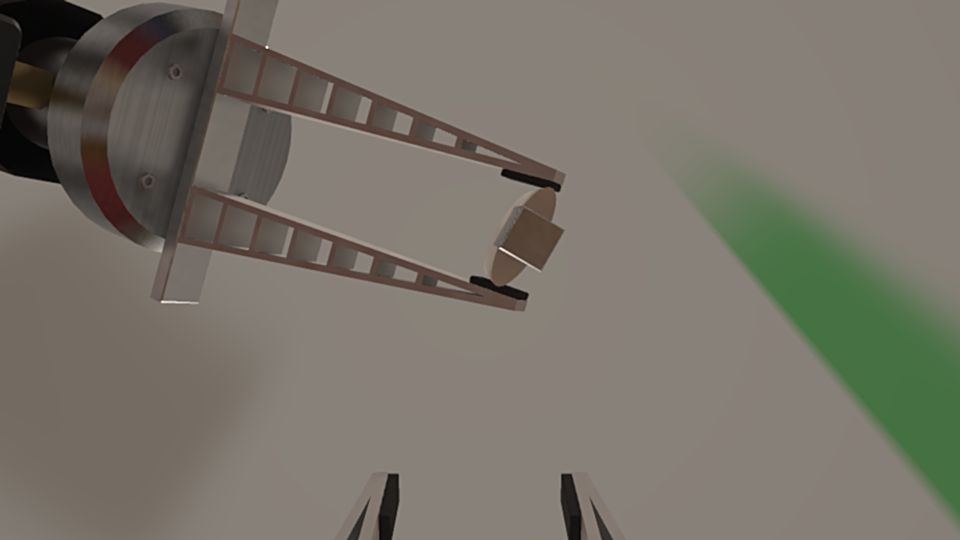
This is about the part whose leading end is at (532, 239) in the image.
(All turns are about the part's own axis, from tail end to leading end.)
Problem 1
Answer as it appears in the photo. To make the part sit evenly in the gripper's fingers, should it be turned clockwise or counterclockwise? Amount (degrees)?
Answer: 13.6° counterclockwise
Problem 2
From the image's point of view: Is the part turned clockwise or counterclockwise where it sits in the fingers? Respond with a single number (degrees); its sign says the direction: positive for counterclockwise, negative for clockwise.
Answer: -13.6
